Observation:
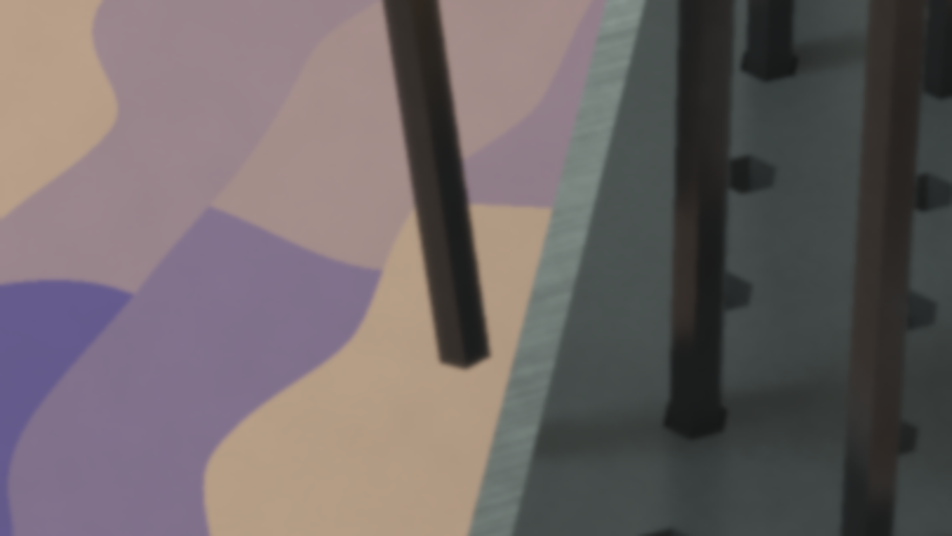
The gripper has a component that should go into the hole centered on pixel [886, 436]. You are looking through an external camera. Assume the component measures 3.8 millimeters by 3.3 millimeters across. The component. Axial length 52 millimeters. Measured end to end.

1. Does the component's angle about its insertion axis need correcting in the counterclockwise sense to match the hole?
No.
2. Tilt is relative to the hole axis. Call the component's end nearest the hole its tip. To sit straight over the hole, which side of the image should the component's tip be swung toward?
Left
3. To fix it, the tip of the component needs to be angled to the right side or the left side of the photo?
It needs to be angled to the left side.
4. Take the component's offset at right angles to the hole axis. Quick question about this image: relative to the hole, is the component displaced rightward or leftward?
It's displaced leftward.
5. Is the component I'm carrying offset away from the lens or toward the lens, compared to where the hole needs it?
It's offset toward the lens.
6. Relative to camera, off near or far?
Near
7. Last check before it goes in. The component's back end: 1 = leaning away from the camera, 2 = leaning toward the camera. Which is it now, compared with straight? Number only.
2
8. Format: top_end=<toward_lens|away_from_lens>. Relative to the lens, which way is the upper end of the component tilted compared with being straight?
top_end=toward_lens
